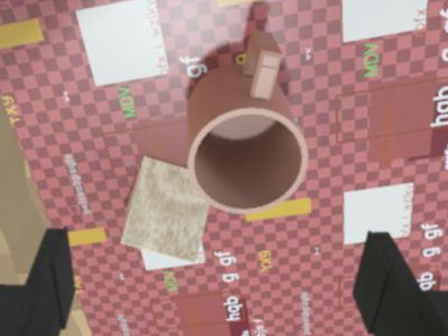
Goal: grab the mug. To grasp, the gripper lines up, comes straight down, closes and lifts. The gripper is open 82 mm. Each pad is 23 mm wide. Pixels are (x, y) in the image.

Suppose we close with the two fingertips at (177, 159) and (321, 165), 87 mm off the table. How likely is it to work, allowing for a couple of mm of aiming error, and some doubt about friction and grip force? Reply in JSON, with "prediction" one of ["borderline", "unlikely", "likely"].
{"prediction": "unlikely"}
